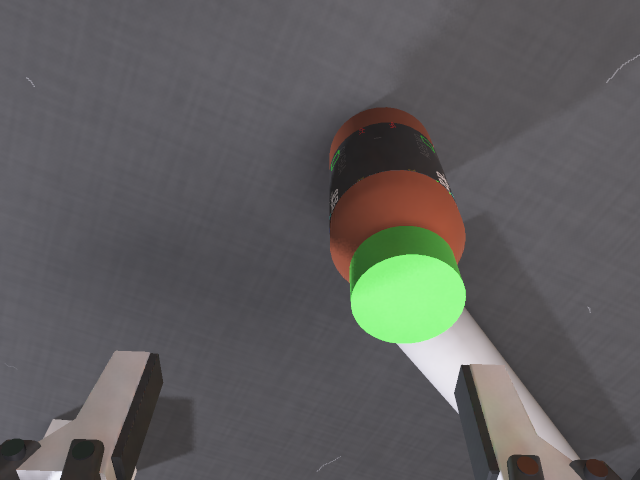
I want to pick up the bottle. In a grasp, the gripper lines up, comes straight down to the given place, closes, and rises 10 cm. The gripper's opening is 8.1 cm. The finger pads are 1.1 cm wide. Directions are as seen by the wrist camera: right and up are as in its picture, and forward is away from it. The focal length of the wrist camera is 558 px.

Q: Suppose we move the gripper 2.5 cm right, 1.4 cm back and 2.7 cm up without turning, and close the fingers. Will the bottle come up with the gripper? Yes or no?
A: Yes

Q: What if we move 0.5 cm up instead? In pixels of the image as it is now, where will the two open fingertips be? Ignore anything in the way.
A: [161, 349] and [456, 360]

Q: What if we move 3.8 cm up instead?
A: [161, 228] and [457, 240]
